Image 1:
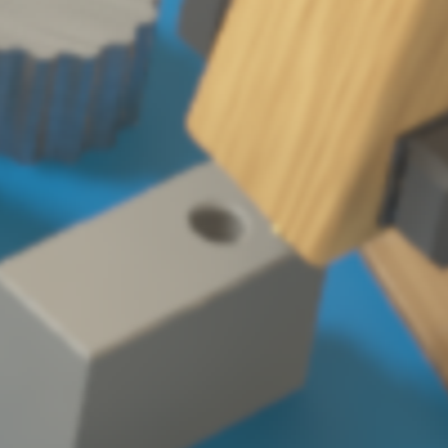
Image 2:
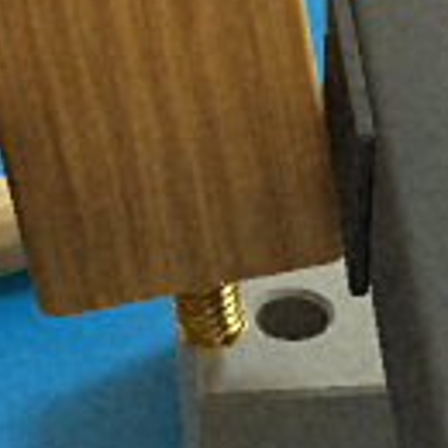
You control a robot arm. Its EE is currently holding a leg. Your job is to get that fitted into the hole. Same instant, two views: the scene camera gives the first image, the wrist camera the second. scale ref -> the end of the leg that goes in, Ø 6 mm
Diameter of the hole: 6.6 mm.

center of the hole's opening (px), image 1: (219, 222)
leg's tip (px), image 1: (295, 227)
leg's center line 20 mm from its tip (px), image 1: (339, 117)
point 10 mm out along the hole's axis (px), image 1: (231, 157)
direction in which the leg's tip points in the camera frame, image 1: [-0.23, 0.78, 0.59]
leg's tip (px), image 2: (214, 332)
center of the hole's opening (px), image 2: (292, 313)
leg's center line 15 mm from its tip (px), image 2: (182, 184)
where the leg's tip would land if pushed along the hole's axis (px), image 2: (213, 354)
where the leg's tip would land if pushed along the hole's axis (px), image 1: (292, 241)
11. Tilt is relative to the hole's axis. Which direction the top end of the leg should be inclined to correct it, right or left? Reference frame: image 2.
It should be inclined to the right.
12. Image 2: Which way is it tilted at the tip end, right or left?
right
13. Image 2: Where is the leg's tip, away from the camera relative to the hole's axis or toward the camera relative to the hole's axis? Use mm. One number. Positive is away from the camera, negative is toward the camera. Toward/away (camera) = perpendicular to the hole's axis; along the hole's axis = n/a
-5.9
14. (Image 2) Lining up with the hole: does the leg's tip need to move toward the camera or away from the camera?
away
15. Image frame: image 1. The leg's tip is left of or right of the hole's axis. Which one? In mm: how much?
9.0 mm right
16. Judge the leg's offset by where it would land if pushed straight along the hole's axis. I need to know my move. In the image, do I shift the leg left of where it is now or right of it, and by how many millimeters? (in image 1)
Left of it, 9.0 mm
